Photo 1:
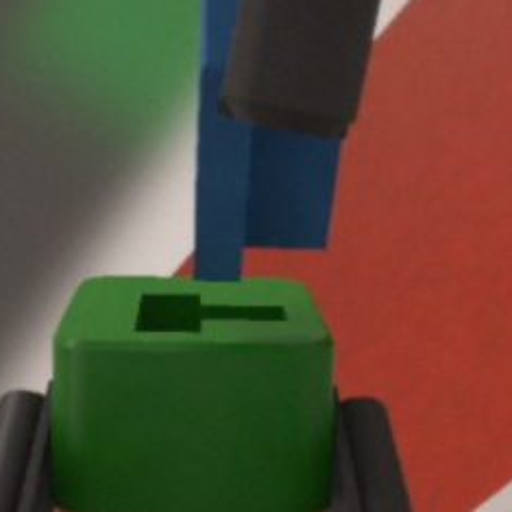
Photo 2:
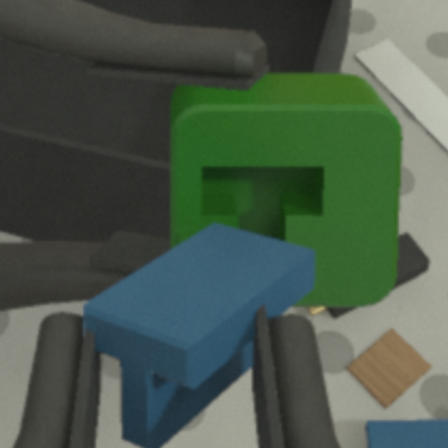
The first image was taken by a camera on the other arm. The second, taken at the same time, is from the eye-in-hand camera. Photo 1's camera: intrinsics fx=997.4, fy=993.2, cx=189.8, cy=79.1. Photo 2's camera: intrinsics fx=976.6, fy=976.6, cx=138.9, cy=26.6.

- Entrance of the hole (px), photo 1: (212, 312)
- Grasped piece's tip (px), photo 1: (258, 237)
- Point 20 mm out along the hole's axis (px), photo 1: (214, 133)
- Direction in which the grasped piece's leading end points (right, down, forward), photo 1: [-0.02, 0.81, 0.58]
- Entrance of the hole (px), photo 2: (261, 224)
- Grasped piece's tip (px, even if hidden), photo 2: (264, 287)
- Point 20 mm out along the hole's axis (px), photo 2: (276, 292)
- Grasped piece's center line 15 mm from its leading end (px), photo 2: (200, 336)
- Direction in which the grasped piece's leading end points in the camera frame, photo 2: [0.59, -0.17, 0.79]
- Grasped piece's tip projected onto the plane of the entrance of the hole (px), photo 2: (258, 258)
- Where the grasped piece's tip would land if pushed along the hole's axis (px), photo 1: (257, 313)

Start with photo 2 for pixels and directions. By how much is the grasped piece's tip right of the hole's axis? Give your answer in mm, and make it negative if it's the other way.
-1.4

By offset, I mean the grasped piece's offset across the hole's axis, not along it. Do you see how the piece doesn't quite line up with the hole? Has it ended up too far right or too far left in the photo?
It's ended up too far left.

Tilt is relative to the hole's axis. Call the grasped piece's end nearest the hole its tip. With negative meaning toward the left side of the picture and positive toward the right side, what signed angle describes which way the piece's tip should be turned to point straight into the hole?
-34°

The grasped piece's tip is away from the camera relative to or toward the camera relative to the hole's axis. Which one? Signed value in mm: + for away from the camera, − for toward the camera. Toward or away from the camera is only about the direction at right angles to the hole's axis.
4.8

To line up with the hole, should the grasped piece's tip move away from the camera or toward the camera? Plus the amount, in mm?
Toward, 4.8 mm
